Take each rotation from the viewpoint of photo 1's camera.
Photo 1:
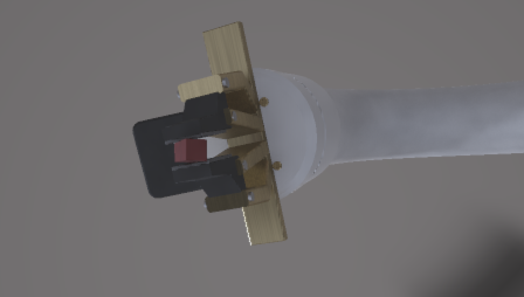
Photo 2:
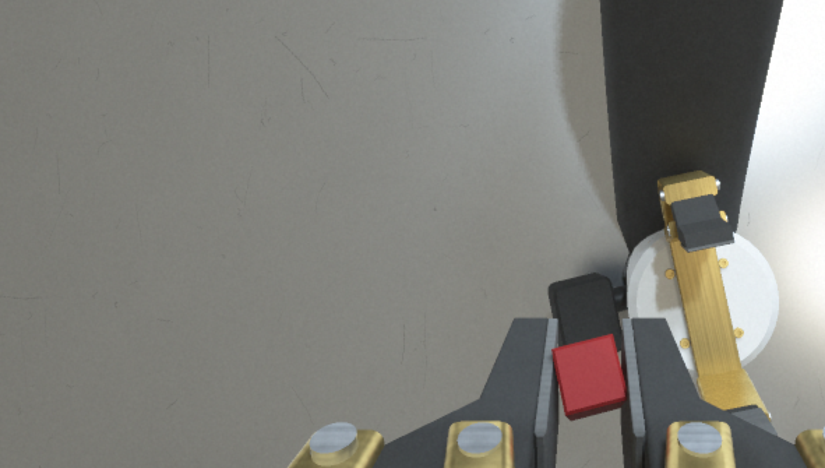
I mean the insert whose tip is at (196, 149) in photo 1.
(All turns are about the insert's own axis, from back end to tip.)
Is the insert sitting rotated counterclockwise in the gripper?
no
